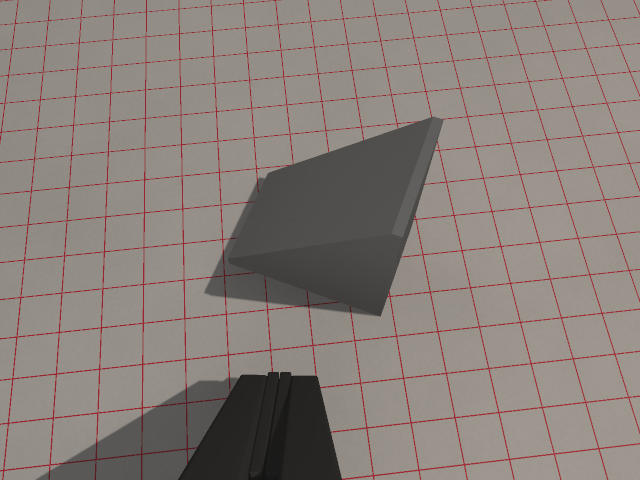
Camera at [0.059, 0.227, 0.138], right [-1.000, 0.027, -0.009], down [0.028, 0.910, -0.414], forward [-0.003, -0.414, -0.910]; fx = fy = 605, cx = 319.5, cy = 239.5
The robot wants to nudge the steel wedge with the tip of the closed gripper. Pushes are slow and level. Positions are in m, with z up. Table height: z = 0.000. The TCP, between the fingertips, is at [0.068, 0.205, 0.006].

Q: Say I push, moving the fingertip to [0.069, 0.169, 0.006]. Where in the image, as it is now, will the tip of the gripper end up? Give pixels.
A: [275, 249]

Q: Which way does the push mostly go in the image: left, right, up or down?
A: up

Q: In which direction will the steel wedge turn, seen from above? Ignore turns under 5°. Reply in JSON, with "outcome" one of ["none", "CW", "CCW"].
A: {"outcome": "CW"}

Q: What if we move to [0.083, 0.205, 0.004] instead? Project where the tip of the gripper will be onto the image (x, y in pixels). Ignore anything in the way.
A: [214, 407]
